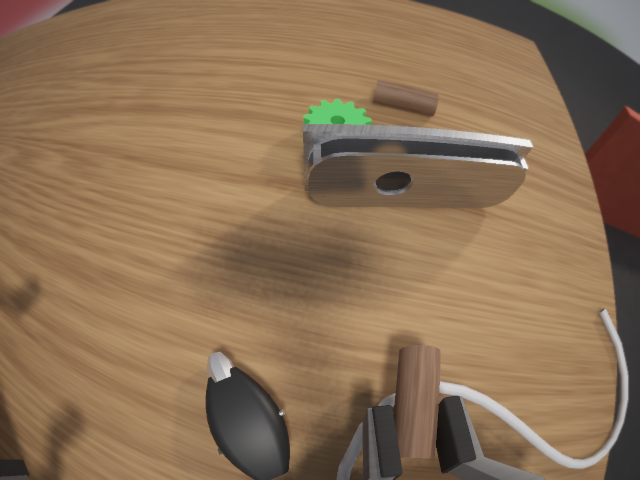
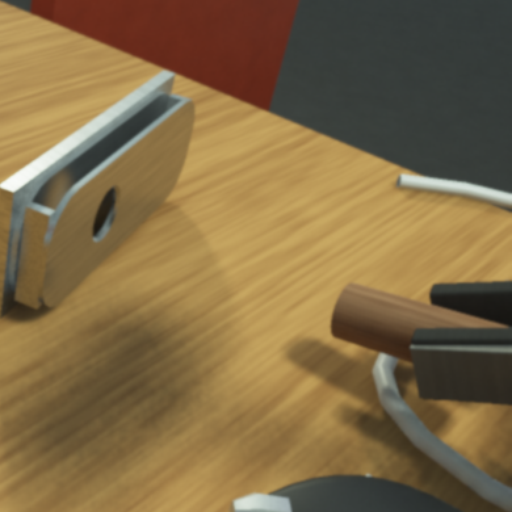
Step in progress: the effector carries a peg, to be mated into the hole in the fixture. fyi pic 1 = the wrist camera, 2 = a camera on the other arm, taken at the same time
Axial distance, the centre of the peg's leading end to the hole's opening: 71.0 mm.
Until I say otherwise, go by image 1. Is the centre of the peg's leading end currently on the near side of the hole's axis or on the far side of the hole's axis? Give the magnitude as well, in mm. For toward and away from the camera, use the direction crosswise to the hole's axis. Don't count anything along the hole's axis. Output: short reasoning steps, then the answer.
Image 1: tip at [419, 352], hole at [393, 184]
Image 2: tip at [344, 310], hole at [106, 213]
Let g be the gap along the axis, d the offset away from image 1's camera, and s the offset to the right in image 1
s ≈ 1.0 mm
In image 1 it looks 61.3 mm out along the axis: 0.83 g + 0.56 d = 61.3
In image 2 it looks 2.2 mm across the axis (down is positive): 0.64 d - 0.77 s = 2.2
Solving: g = 70.7 mm, d = 4.6 mm
Answer: 4.6 mm to the far side
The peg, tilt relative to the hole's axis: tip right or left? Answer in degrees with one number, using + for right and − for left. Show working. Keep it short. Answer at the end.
Tip at [419, 352]
30 mm back along its center line: [414, 432]
If it were straight, that would be at [425, 430]
The difference has a component of 11.0 px left
At about 2.85 px/mm, that's 11.0 / 2.85 = 3.9 mm
Its tail end leans asin(3.9 / 30) = 7° that way, so its tip points right
Answer: 7
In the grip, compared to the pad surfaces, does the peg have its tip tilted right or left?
Right
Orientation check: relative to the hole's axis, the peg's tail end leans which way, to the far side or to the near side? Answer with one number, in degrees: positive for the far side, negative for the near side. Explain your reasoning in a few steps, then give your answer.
If it were straight, the peg would be seen about 86° from end-on
It's seen about 71° from end-on
Its tail end leans 86 - 71 = 15° to the near side, so its tip points to the far side
Answer: -15
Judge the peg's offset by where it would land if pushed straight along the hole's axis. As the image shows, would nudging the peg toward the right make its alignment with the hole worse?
Yes
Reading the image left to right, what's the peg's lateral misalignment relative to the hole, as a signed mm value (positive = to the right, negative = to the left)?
+1.0 mm
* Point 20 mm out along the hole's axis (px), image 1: [400, 224]
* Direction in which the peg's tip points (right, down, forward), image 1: [0.17, -0.78, 0.60]
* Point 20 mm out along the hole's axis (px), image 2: [168, 236]
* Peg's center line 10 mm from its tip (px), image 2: [381, 321]
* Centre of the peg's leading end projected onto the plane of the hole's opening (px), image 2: [108, 222]
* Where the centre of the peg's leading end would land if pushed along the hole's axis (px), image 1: [397, 189]
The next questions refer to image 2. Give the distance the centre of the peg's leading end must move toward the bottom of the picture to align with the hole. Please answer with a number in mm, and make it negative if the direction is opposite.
-2.2
